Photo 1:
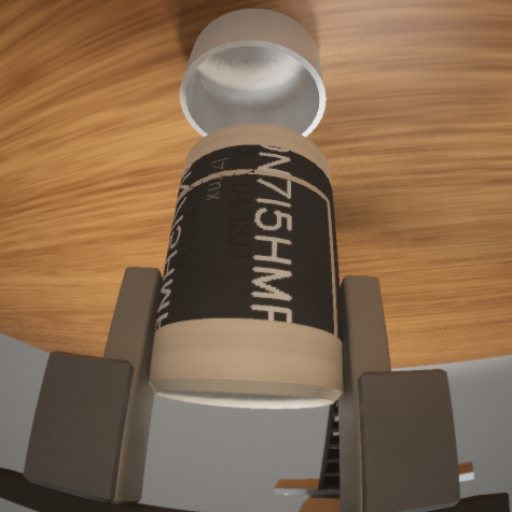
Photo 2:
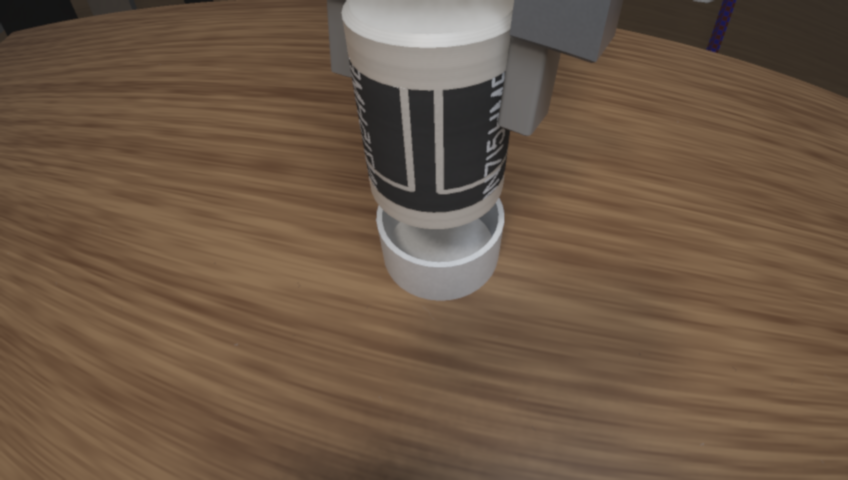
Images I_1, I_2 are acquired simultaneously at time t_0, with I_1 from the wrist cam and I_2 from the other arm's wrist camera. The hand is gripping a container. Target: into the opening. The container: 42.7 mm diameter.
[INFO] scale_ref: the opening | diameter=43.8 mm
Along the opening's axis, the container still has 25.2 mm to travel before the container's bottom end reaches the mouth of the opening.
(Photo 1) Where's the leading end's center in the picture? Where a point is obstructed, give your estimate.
[257, 172]
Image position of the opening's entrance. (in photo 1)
[252, 103]
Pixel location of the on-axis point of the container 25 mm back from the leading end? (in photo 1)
[253, 246]
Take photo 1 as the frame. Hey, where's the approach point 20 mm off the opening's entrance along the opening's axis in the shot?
[248, 145]
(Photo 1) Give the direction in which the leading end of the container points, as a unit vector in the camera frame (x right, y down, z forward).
[0.04, -0.89, 0.46]
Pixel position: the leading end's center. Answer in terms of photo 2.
[436, 180]
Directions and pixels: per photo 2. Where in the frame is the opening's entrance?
[440, 213]
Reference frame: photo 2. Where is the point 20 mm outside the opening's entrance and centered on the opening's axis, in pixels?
[439, 176]
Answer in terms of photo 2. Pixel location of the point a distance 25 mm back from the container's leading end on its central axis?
[435, 120]
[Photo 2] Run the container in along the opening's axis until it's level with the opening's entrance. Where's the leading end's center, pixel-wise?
[438, 227]
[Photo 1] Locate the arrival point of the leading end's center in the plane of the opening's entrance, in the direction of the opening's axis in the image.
[260, 117]
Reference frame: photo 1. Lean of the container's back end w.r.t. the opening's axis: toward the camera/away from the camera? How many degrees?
0°
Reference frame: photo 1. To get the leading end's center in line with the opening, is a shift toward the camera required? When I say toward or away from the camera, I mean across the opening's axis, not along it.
Yes
